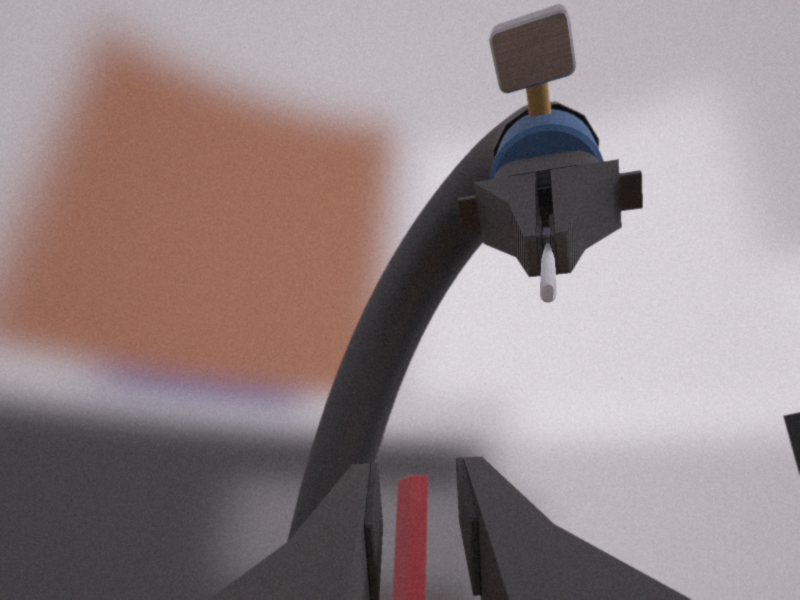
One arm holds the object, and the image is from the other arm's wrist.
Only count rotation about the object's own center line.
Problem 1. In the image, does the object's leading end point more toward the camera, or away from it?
toward

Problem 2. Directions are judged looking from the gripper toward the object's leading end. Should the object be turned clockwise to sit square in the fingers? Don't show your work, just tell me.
yes

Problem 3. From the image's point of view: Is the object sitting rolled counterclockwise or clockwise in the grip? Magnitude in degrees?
clockwise, 6.5°

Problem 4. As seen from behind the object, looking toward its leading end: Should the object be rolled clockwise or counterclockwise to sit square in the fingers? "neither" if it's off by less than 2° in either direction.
clockwise
